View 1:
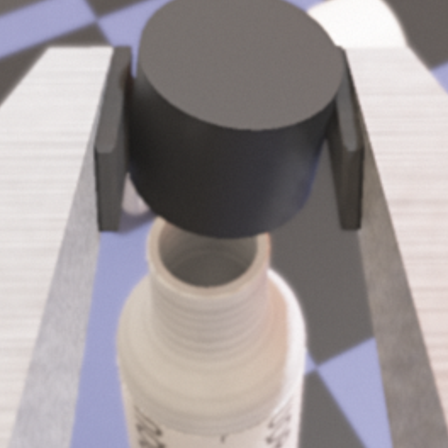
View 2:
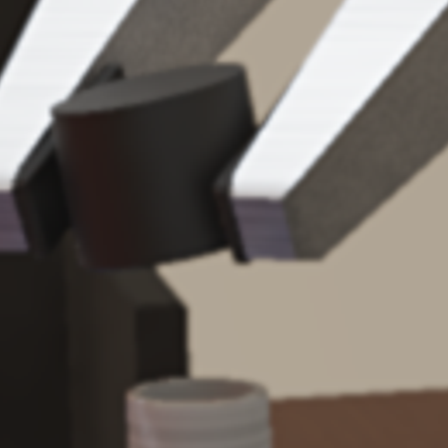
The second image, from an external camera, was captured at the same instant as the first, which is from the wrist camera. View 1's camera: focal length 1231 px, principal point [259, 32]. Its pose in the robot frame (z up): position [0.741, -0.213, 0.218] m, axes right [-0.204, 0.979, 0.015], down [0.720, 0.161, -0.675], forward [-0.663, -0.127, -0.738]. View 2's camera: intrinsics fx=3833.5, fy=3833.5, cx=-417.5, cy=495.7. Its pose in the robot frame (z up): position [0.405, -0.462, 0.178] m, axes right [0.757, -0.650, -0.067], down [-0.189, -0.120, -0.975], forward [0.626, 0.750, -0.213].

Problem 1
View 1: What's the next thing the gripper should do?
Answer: Swing the held workpiece's top 8 deg left and 5 deg toward the camera, pivoting on its lower end. Move the held workpiece 1.4 mm left. Then push it straight on.
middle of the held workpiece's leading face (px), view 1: [220, 165]
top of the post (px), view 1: [207, 243]
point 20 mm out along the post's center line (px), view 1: [204, 126]
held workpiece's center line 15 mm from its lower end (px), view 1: [241, 54]
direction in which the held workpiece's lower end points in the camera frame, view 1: [-0.15, 0.74, 0.66]
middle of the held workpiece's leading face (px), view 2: [178, 245]
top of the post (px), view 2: [197, 390]
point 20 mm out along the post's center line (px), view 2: [190, 176]
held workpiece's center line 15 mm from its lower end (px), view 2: [146, 87]
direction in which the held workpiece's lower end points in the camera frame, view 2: [0.23, 0.95, 0.20]
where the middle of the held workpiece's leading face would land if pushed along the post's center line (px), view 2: [183, 389]
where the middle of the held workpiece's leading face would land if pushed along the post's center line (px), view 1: [221, 242]

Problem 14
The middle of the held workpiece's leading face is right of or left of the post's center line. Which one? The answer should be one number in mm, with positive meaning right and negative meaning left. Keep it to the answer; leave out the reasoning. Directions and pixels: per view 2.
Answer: -1.3
